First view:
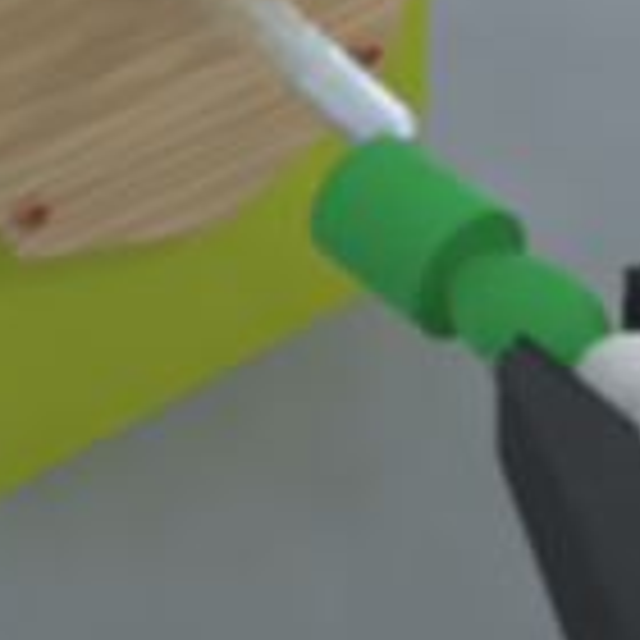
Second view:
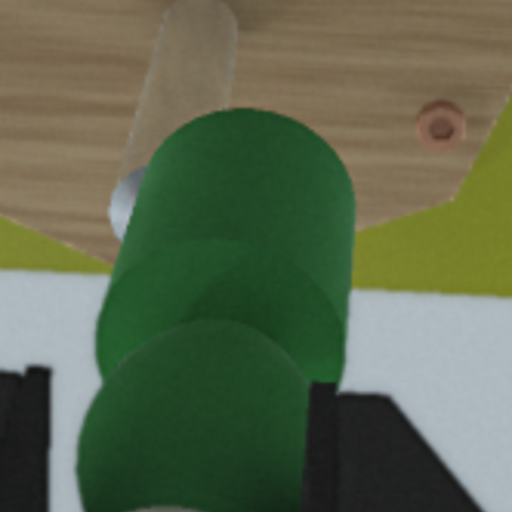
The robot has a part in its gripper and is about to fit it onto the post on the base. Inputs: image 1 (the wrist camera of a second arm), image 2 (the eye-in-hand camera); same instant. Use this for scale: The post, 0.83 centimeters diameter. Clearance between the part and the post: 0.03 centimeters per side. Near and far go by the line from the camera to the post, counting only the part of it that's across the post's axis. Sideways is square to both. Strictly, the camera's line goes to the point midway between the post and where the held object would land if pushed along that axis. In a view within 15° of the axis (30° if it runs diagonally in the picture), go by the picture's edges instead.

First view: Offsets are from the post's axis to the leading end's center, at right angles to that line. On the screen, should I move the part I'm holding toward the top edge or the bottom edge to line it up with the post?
top

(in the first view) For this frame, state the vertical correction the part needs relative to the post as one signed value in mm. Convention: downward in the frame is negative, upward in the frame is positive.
+7.0 mm

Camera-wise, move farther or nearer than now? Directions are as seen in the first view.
Farther

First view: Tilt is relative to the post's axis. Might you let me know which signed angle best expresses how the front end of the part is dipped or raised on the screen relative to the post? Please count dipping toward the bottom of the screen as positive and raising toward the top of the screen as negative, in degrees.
+6°
